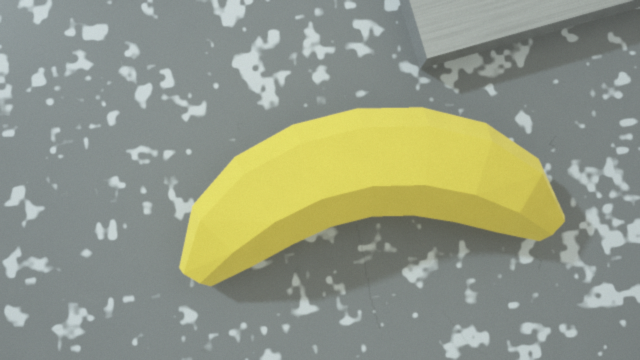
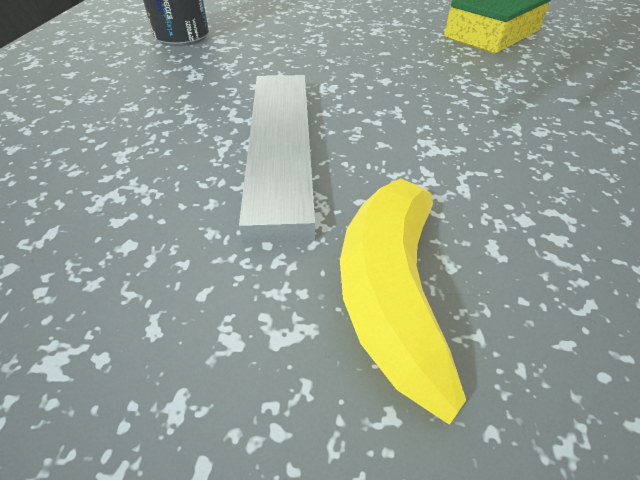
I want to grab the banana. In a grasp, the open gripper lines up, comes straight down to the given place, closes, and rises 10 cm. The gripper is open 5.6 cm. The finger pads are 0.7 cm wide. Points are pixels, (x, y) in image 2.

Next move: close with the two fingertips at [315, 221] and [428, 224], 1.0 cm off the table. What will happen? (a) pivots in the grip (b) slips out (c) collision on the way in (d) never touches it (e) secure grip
c
